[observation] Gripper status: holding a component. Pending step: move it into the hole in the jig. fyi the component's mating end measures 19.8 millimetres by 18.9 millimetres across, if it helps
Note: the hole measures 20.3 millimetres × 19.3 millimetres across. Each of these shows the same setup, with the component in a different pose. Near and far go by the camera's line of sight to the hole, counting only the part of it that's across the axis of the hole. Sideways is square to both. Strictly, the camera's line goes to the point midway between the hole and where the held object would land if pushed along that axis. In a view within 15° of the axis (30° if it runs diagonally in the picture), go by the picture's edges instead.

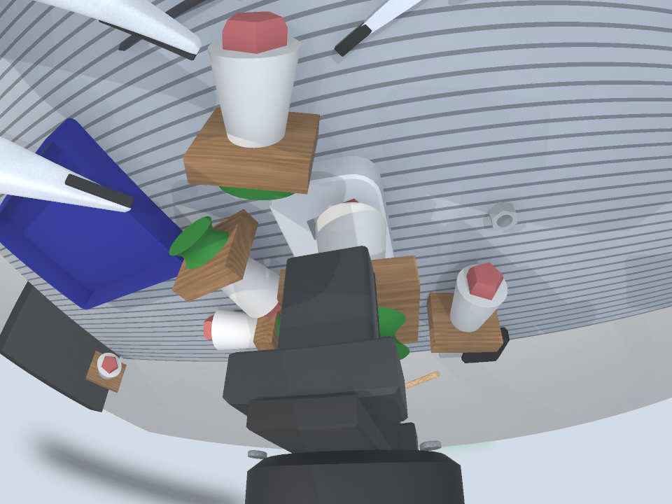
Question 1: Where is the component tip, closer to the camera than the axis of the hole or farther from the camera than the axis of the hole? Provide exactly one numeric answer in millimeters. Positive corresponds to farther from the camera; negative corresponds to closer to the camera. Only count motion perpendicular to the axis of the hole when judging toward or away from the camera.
-11

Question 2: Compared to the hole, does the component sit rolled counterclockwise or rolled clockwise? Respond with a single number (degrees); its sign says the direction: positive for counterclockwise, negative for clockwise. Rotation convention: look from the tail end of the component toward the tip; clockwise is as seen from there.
-5

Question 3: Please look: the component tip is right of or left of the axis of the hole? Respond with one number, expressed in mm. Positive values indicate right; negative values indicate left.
9

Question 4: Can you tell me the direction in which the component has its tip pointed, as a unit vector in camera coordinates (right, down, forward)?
[0.00, -0.74, 0.67]

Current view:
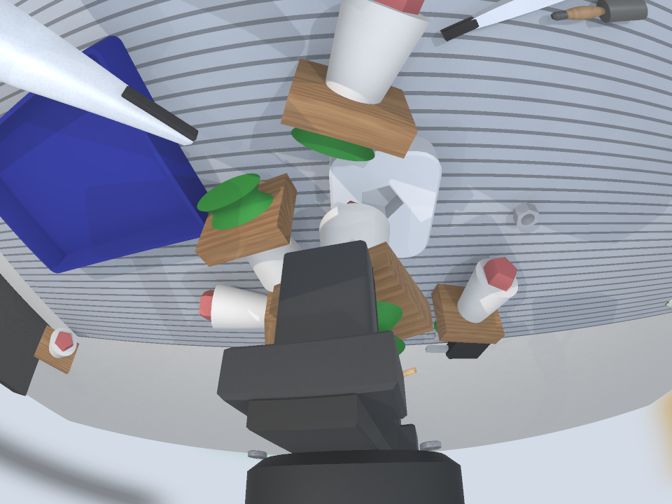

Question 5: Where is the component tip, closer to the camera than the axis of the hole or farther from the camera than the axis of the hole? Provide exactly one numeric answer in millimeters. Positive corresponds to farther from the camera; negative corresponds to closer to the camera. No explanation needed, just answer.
-2

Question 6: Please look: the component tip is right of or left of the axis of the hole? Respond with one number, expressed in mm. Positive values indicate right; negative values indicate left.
-12

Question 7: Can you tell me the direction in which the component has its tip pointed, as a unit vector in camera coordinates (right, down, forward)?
[0.04, -0.72, 0.69]

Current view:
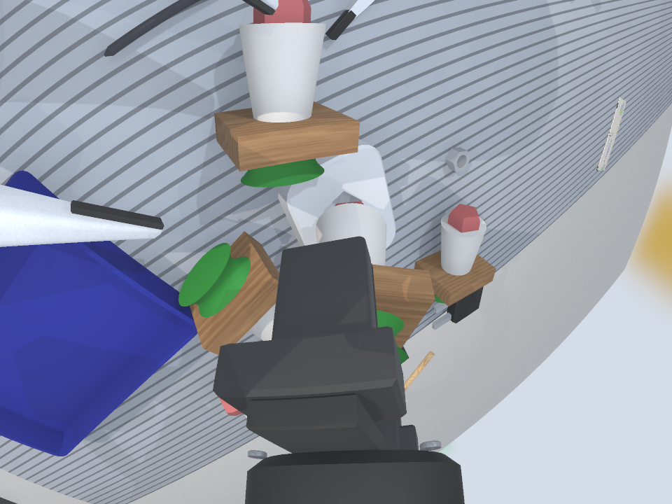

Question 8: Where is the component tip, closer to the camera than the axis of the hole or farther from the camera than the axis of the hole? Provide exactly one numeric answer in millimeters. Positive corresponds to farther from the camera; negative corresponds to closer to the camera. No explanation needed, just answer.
-5

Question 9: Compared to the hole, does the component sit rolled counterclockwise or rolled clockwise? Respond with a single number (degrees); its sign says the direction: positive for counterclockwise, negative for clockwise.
-24

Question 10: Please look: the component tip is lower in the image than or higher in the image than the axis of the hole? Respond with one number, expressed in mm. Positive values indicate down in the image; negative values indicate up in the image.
-1

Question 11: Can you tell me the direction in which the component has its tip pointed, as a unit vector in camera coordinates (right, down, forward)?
[0.00, -0.74, 0.67]

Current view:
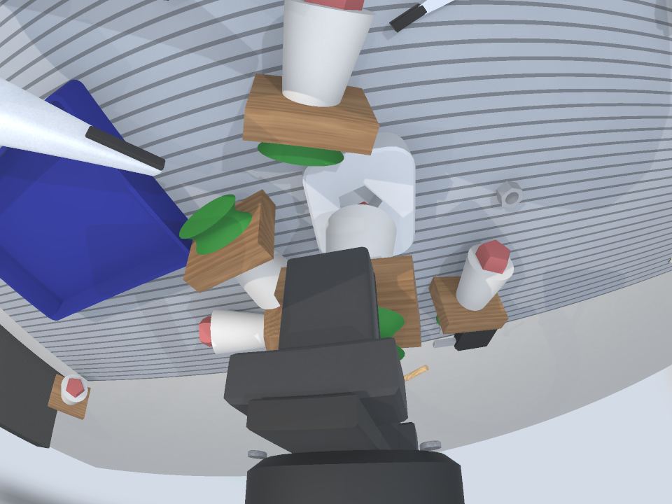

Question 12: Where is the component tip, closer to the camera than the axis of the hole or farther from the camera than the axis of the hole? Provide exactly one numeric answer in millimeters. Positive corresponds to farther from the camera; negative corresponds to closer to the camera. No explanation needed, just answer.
0

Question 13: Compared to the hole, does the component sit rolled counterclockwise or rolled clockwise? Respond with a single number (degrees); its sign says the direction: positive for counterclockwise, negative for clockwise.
6

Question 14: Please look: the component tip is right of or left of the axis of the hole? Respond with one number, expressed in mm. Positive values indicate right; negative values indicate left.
0

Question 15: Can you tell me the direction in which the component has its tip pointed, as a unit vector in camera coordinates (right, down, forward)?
[0.10, -0.72, 0.69]

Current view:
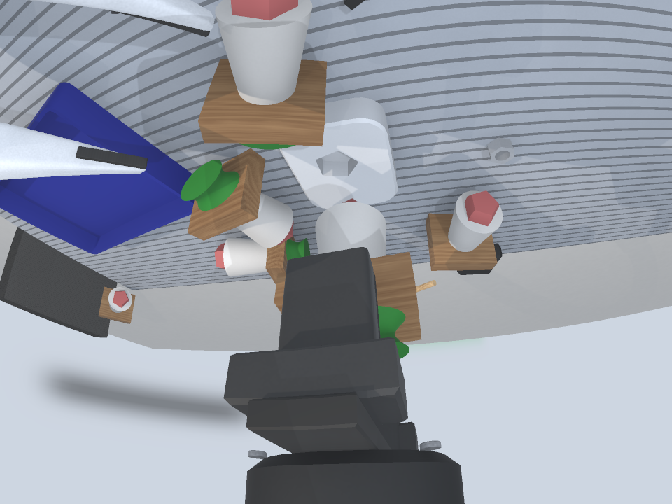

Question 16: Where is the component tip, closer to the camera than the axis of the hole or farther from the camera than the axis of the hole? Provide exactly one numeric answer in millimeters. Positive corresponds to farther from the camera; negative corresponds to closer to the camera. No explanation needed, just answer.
-1

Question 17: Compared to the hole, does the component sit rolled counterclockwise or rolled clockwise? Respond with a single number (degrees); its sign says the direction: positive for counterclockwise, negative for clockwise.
0

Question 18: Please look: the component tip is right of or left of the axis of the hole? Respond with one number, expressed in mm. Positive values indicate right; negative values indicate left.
6

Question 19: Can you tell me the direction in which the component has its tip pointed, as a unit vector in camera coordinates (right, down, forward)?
[0.00, -0.74, 0.67]
